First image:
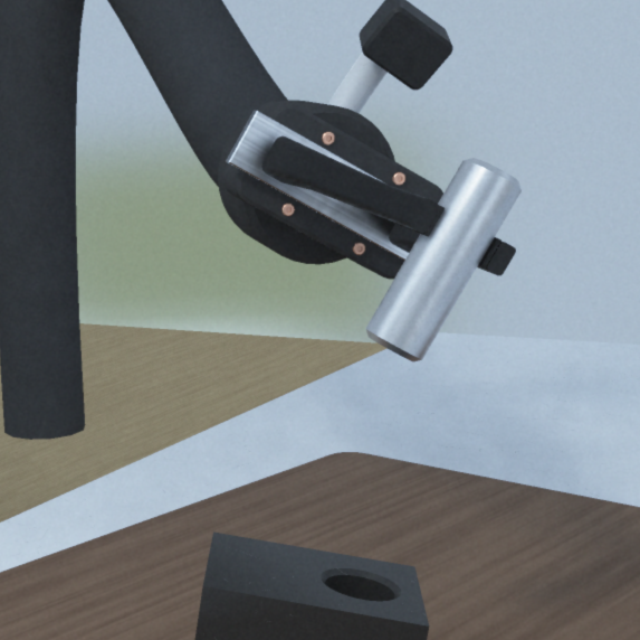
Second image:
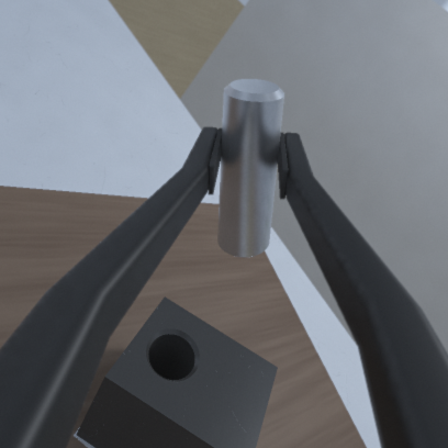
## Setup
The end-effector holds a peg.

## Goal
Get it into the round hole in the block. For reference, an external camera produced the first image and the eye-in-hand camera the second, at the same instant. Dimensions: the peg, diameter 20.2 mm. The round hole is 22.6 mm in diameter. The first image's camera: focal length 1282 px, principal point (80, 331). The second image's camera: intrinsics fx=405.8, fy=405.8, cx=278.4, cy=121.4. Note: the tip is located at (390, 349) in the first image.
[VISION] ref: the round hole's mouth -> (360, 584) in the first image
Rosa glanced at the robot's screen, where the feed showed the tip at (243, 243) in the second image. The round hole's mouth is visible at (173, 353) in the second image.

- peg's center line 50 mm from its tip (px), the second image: (251, 125)
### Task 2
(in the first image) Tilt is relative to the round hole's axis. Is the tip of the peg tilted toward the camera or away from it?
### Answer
toward
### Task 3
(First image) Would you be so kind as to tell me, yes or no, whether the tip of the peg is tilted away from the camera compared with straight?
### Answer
No
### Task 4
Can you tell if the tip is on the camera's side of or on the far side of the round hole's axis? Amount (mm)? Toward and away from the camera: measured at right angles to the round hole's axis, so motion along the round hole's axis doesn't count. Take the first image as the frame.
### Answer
far side, 6.7 mm
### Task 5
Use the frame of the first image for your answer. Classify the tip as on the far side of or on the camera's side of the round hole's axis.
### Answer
far side
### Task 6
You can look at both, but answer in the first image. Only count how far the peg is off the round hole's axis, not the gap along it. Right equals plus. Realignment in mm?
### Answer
3.3 mm
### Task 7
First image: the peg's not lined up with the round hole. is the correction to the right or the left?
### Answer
to the right
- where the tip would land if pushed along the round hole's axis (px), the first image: (351, 574)
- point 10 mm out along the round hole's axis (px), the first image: (365, 555)
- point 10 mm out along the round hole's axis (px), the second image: (181, 339)
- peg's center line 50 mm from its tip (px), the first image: (471, 210)
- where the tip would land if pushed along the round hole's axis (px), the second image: (171, 368)
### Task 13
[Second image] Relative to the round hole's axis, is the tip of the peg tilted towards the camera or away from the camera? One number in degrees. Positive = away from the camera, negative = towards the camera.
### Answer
6
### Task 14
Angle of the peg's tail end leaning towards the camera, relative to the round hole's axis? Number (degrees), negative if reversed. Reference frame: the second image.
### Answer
6
